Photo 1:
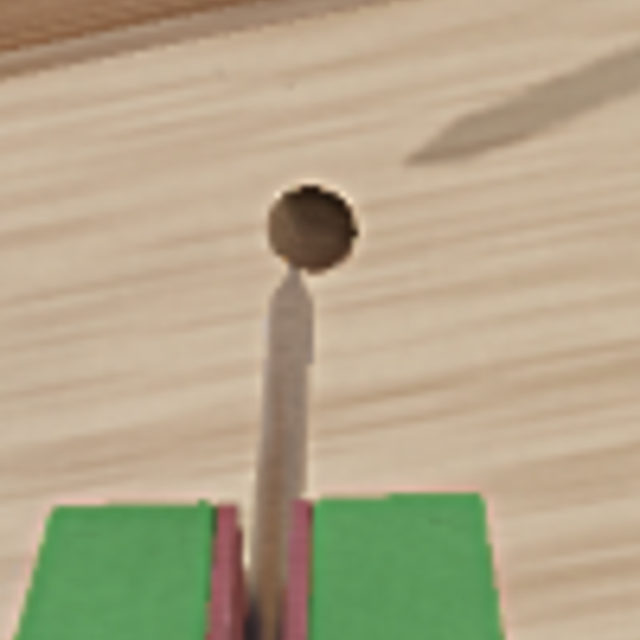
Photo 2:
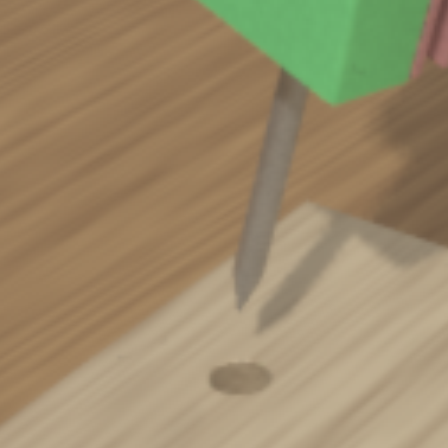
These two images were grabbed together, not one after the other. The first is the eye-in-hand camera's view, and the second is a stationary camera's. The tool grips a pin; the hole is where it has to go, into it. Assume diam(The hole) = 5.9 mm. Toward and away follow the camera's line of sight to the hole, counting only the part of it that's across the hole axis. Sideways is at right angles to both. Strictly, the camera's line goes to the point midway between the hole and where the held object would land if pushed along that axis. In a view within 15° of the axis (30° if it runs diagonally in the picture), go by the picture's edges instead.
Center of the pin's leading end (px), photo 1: [293, 269]
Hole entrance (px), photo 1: [312, 229]
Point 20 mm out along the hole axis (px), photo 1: [258, 332]
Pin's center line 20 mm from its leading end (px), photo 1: [282, 453]
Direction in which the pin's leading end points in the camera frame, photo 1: [0.00, -0.46, 0.89]
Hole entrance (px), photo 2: [240, 377]
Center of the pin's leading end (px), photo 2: [239, 309]
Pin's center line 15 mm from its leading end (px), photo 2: [272, 171]
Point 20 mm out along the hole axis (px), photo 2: [231, 185]
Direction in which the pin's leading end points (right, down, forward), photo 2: [-0.21, 0.66, 0.72]
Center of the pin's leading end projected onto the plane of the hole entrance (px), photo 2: [242, 378]
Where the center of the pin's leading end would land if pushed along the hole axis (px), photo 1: [312, 233]
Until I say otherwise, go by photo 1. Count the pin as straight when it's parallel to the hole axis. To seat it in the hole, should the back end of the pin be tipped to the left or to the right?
left
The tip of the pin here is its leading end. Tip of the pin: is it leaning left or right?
Left.
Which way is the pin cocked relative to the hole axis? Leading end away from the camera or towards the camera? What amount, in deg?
8.2° towards
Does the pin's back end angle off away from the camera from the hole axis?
Yes
